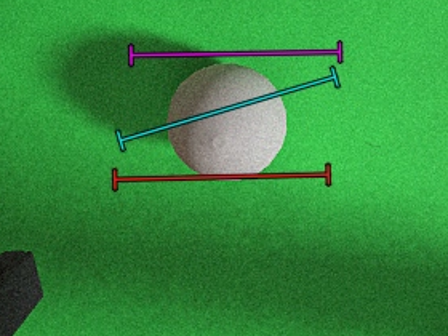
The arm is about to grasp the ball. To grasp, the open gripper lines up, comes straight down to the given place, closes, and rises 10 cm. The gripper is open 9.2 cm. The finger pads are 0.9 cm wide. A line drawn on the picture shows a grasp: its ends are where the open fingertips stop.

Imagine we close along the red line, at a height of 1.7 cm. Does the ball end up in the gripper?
No
